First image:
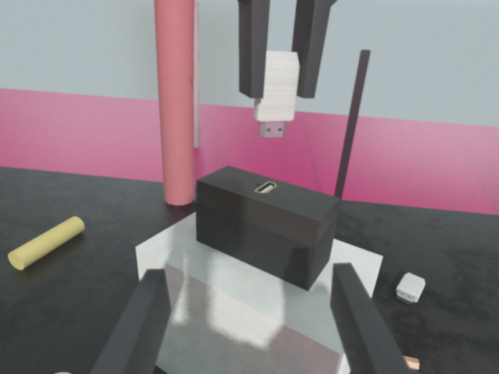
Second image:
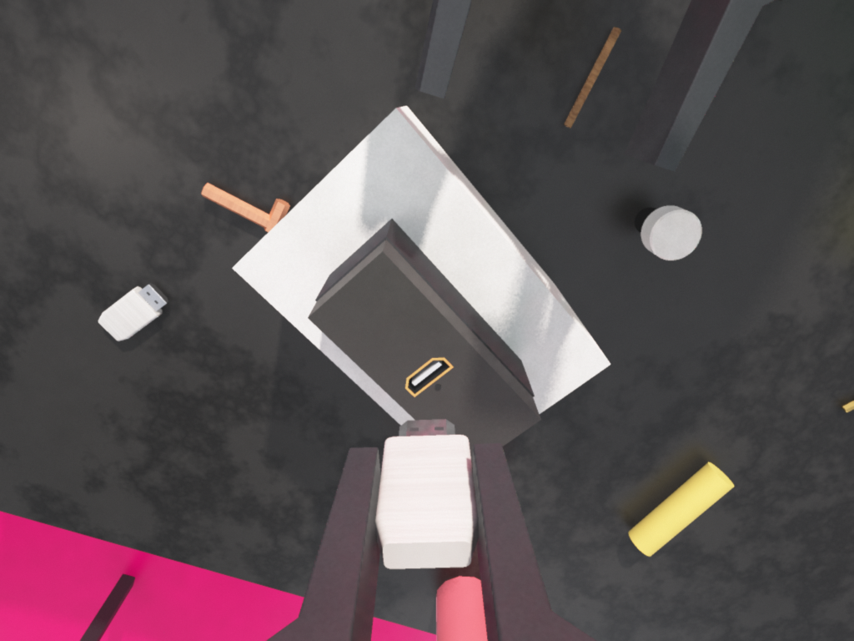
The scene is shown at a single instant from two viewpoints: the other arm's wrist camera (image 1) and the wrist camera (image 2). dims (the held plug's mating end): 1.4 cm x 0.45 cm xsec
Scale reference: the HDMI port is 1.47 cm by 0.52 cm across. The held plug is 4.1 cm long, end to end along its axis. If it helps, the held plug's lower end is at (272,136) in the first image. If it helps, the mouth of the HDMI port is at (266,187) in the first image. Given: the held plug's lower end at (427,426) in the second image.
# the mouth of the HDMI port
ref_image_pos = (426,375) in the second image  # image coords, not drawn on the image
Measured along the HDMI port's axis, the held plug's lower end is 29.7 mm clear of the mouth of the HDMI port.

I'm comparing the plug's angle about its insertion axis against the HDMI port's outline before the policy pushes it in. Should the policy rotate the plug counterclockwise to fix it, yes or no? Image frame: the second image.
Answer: Yes.

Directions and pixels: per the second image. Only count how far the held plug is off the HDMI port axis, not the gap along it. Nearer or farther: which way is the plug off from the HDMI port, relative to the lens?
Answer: Nearer

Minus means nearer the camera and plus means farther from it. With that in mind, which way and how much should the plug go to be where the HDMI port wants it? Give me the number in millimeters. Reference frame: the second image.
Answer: +1.5 mm

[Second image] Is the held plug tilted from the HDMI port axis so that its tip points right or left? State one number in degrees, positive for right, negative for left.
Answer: 0

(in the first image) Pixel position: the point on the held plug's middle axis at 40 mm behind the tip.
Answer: (279,53)

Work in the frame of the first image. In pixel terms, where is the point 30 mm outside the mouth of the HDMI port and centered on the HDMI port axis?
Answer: (271,135)

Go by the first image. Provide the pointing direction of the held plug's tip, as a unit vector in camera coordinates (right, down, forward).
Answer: [-0.05, 0.91, 0.42]

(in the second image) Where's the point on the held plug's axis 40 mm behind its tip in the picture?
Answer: (427,552)

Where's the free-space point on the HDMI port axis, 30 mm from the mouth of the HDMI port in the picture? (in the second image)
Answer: (426,432)

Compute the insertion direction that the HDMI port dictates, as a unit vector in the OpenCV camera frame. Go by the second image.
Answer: [0.00, -0.39, 0.92]

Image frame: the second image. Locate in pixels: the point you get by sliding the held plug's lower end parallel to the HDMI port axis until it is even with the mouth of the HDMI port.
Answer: (427,370)

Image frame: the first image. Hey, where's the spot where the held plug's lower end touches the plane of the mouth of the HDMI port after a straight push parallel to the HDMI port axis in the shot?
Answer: (267,188)

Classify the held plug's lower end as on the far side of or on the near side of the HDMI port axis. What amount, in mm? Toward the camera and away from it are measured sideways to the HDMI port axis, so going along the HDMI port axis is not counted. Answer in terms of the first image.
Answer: near side, 1.5 mm
